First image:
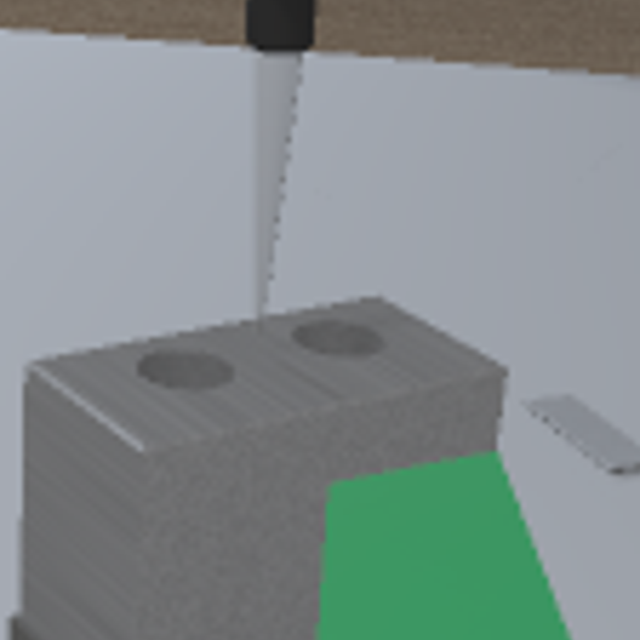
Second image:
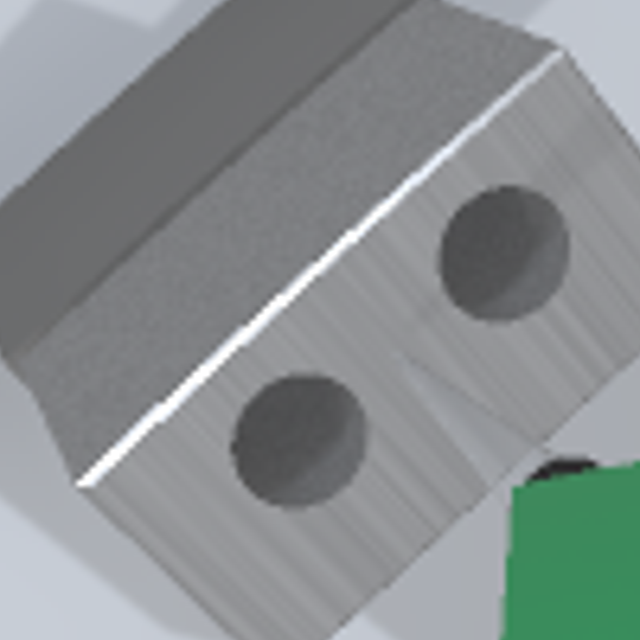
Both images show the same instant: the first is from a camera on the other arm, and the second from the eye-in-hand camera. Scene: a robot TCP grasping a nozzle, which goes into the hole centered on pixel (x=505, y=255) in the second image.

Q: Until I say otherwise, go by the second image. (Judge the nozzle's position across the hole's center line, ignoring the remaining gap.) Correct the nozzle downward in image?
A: No
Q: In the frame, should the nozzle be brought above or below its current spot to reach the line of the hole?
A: Above
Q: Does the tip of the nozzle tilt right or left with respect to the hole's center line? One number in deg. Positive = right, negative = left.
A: 0
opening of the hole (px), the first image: (339,338)
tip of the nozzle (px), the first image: (257,331)
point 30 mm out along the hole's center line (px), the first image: (359,137)
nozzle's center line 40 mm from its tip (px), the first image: (278,48)
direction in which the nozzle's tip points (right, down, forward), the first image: [-0.09, 0.89, 0.45]
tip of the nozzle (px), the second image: (401,359)
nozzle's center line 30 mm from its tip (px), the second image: (513,465)
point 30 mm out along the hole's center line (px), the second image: (634,342)
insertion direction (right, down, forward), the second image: [-0.37, -0.35, 0.86]
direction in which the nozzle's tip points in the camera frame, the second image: [-0.37, -0.35, 0.86]
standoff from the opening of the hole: 3.2 mm
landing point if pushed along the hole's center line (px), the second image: (390,349)
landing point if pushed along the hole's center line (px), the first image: (255,353)
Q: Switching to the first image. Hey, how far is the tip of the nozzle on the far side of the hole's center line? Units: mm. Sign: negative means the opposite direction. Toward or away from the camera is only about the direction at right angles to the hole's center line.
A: -8.2
